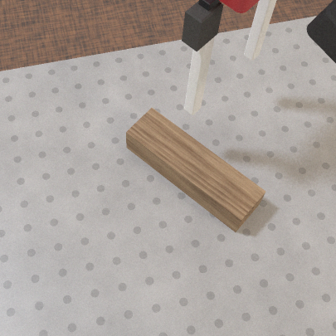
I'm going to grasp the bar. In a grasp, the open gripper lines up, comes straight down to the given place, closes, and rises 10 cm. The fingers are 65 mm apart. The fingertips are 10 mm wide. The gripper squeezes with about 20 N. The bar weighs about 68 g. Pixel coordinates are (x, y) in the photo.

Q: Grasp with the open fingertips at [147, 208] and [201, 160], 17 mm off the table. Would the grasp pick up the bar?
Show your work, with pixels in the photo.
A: Way in: a finger hits the bar at [205, 147].
Answer: No.
